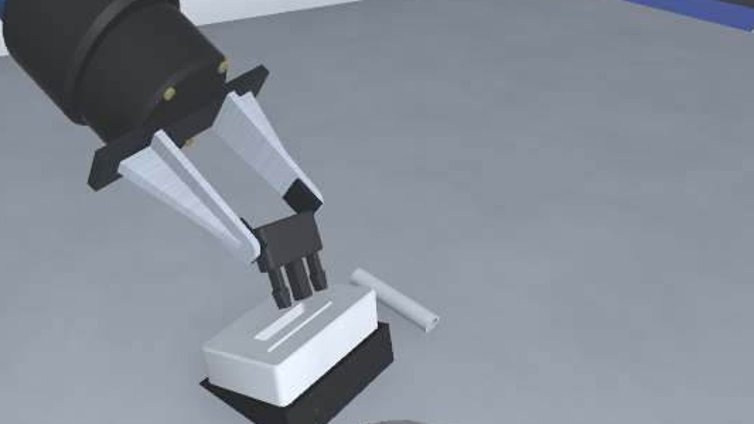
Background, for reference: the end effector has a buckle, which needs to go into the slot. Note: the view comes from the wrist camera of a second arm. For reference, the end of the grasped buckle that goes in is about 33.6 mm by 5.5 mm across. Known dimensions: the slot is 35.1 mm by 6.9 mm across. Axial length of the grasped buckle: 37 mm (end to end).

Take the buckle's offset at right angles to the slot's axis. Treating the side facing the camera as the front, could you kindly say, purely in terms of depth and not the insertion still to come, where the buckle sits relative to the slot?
Behind it
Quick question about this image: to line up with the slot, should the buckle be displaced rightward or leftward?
It should be displaced leftward.
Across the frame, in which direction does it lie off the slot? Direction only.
right
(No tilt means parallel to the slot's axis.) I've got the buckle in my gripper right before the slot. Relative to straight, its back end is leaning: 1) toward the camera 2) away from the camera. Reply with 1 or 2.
2
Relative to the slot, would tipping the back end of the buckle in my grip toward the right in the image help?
Yes
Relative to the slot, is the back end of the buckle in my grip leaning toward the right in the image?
No
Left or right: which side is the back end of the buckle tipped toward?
Left
